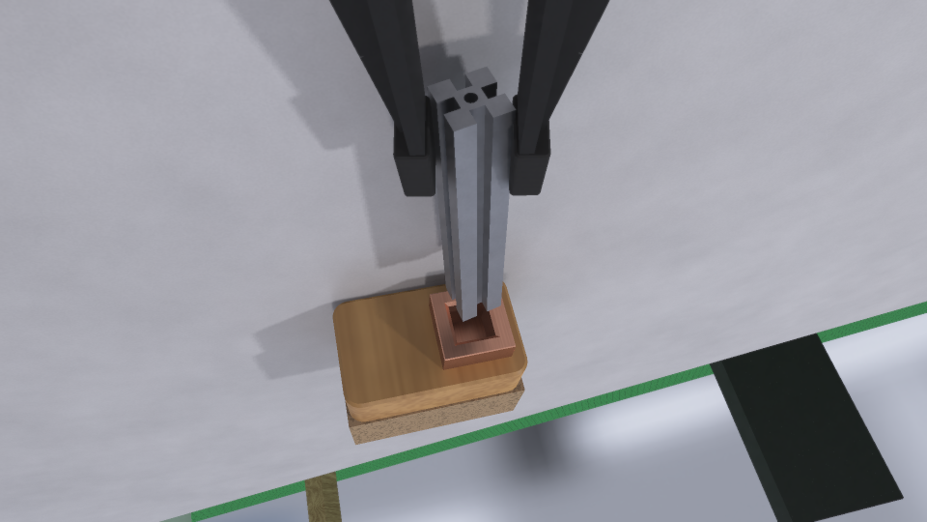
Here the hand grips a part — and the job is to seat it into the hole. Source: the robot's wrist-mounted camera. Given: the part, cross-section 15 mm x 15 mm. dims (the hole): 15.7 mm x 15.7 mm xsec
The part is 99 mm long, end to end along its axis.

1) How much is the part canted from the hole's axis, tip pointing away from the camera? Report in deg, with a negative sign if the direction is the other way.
-1
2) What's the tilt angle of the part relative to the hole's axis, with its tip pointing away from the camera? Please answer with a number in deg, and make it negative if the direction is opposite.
-1
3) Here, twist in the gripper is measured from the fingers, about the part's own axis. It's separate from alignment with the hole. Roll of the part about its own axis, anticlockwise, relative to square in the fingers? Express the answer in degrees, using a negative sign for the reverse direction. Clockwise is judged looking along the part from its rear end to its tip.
+24
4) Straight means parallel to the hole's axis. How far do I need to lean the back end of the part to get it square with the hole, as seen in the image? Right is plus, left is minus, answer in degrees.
6°
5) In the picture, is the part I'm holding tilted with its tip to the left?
No
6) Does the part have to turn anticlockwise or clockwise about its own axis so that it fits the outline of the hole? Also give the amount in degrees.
11° clockwise
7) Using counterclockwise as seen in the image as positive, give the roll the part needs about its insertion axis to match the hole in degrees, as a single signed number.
-11
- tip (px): (473, 296)
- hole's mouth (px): (472, 319)
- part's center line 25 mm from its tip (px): (472, 262)
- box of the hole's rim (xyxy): [448, 298, 496, 341]
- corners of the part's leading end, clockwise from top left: (446, 287), (483, 272), (500, 305), (462, 321)
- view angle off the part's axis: 27°
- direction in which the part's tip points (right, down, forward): [0.02, 0.51, 0.86]
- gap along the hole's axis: 22 mm
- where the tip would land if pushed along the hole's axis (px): (468, 320)
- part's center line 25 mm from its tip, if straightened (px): (480, 264)
